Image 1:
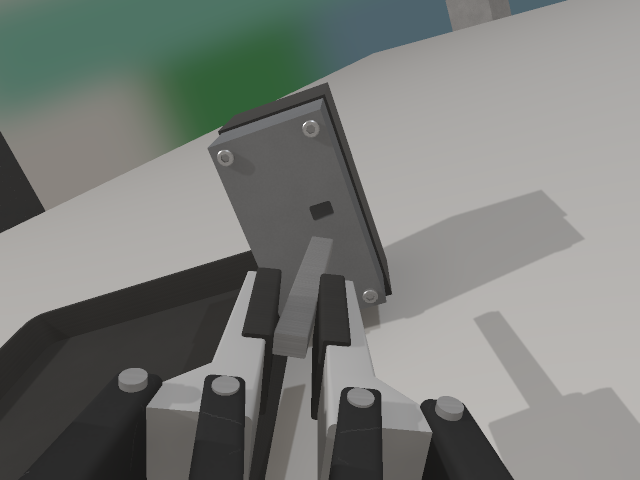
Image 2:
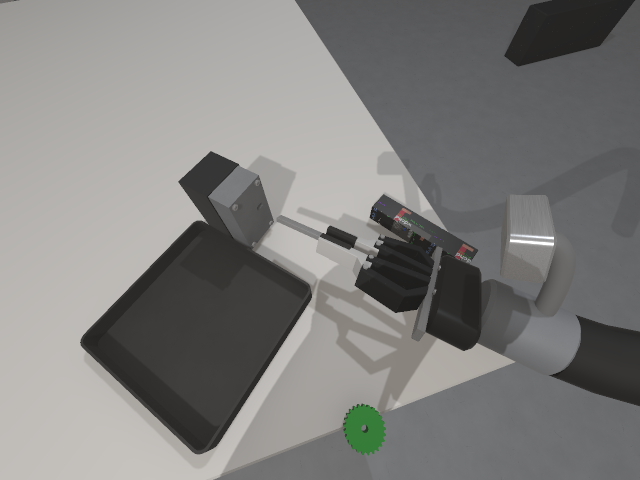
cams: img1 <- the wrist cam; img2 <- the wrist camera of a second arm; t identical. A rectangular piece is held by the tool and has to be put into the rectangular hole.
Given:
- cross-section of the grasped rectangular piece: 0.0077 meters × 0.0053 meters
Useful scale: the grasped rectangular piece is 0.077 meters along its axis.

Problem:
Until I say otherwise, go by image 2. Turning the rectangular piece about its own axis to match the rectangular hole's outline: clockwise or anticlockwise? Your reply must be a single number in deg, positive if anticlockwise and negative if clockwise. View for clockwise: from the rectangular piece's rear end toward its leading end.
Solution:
25.5
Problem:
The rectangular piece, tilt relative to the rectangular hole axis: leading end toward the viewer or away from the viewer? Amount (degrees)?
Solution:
6.8° away
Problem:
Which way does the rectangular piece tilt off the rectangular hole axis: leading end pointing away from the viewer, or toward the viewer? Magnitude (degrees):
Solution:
6.8° away
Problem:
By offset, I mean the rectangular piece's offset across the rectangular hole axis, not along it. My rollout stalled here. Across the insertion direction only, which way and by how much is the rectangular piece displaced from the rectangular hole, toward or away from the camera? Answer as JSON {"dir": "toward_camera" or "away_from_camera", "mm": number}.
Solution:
{"dir": "away_from_camera", "mm": 3.3}
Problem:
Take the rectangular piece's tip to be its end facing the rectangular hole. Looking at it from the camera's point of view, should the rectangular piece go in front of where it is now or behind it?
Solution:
front
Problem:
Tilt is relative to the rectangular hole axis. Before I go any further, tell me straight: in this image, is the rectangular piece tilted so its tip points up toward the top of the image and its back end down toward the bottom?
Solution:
No
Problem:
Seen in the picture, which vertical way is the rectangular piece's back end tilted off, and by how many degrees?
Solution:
Up, 2.5°
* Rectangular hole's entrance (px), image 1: (321, 210)
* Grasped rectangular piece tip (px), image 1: (321, 244)
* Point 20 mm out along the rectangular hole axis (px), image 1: (319, 229)
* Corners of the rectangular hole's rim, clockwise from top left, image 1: (308, 206), (329, 200), (334, 214), (313, 221)
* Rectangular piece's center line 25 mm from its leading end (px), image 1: (314, 267)
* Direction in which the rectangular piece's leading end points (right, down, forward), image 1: [0.10, -0.28, 0.96]
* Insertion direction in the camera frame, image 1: [0.04, -0.39, 0.92]
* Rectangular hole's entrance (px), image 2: (259, 206)
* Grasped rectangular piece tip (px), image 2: (278, 218)
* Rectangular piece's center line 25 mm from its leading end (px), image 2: (297, 226)
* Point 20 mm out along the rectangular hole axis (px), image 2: (274, 214)
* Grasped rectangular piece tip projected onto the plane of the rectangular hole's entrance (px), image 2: (260, 208)
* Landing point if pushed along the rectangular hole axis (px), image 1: (324, 219)
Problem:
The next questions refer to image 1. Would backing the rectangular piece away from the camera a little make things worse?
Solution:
Yes
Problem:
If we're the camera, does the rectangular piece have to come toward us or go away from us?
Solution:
toward us
